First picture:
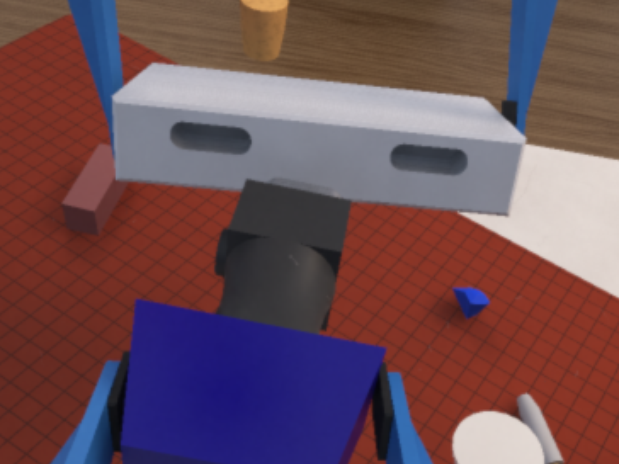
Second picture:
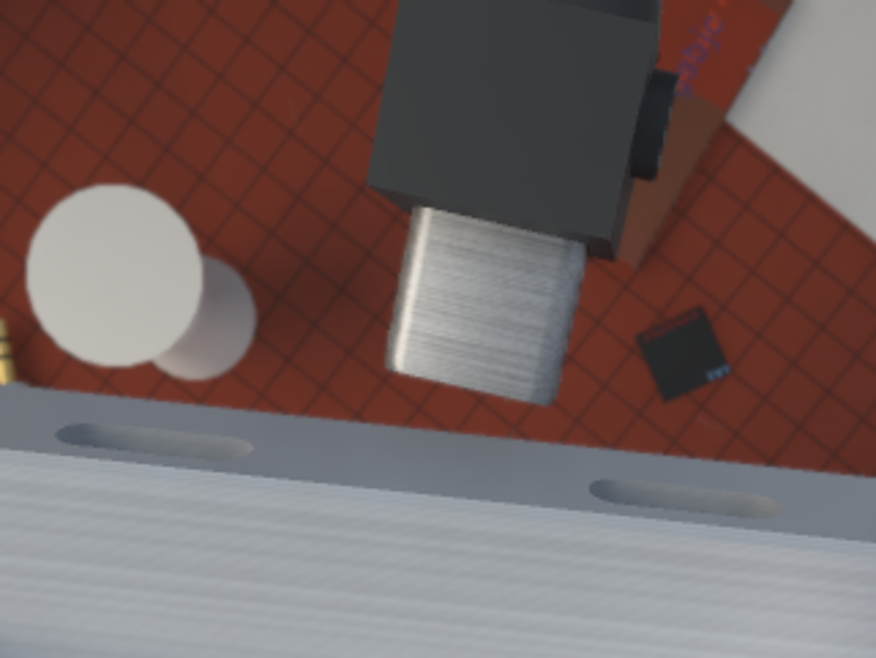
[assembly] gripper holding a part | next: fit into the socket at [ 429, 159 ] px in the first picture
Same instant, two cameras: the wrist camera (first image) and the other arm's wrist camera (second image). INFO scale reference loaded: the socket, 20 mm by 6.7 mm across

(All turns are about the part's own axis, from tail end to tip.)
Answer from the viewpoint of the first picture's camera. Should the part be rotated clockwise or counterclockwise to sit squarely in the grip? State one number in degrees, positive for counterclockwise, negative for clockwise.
+4
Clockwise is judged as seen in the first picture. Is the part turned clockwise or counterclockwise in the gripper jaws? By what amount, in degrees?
Clockwise, 4°
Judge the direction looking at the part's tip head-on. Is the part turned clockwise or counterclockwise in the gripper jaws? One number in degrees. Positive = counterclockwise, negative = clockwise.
+4
